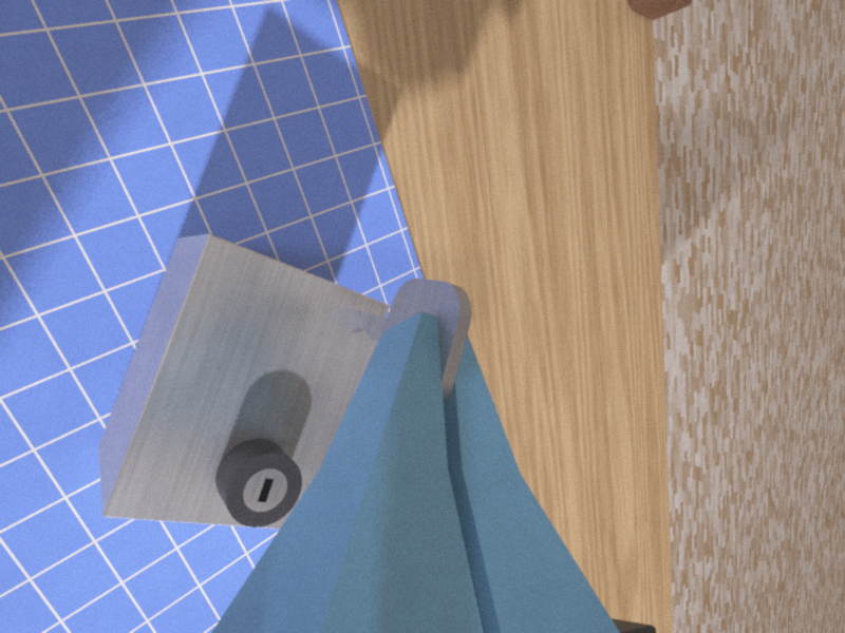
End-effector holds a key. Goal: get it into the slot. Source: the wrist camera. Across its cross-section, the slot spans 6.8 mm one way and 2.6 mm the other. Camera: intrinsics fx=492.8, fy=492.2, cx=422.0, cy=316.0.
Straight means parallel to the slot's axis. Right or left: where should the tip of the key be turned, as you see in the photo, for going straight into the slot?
left

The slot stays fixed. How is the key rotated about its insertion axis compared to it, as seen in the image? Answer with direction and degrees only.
counterclockwise 5 degrees

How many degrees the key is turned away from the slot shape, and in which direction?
5° counterclockwise

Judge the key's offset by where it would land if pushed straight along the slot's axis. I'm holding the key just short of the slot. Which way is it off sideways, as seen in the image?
Right.

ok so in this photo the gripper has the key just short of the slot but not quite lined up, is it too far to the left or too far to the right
too far to the right

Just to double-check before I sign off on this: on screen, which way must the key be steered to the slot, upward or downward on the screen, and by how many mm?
Downward, 47.4 mm

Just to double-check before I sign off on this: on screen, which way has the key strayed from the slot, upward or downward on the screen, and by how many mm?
Upward, 47.4 mm
